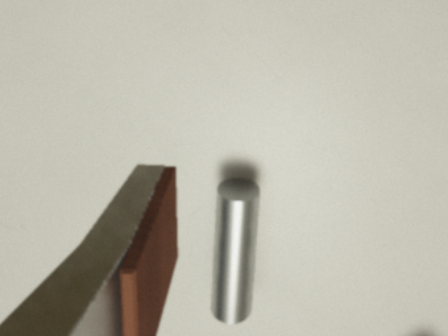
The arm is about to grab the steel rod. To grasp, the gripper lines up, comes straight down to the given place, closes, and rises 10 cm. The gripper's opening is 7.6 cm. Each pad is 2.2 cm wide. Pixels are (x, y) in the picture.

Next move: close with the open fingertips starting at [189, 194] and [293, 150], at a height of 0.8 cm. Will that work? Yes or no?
No
